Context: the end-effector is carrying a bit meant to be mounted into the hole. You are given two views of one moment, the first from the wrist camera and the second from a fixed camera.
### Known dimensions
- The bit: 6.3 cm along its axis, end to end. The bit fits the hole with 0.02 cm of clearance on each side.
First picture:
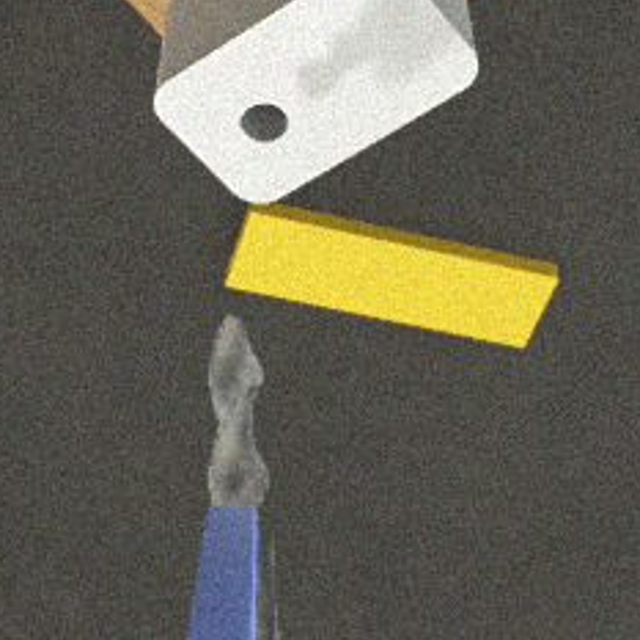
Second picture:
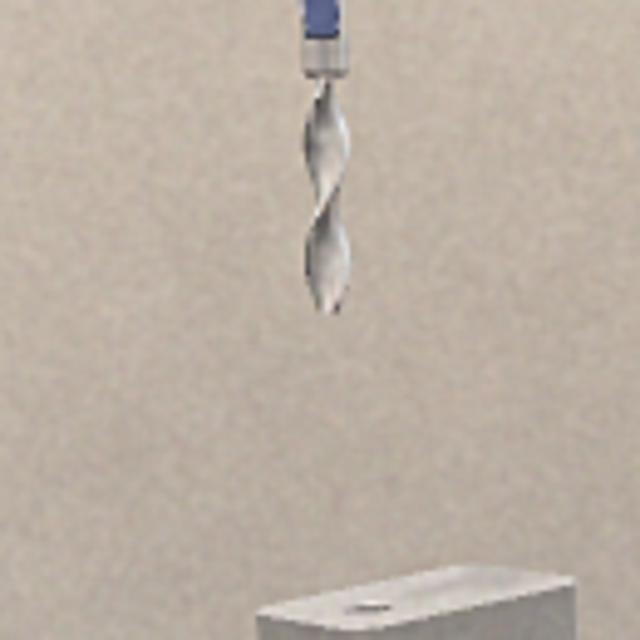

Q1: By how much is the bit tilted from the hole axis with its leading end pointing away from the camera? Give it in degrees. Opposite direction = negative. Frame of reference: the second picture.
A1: -6
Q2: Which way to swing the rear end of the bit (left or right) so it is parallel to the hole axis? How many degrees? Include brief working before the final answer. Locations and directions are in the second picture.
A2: Leading end at (328, 312)
30 mm back along its center line: (325, 107)
If it were straight, that would be at (314, 108)
The difference has a component of 11.3 px right
At about 6.85 px/mm, that's 11.3 / 6.85 = 1.6 mm
Its rear end leans asin(1.6 / 30) = 3° that way, so its leading end points left
Final answer: 3° left
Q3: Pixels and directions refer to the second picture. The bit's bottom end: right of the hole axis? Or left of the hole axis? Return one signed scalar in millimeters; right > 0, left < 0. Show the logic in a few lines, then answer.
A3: Leading end at (328, 312), hole at (367, 608)
Gap along the axis ≈ 44.6 mm
Pushed straight in, it lands at (348, 609)
Its miss has a component of 18.8 px left
Scale that way ≈ 6.73 px/mm
Offset = 18.8 / 6.73 = 2.8 mm
Final answer: -2.8
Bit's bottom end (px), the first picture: (235, 335)
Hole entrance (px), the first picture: (264, 123)
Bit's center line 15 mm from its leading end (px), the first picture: (237, 417)
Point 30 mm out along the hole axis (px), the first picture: (260, 257)
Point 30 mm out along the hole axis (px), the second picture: (354, 409)
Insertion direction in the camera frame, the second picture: [0.06, 0.99, 0.15]
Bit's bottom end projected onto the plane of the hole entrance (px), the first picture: (246, 124)
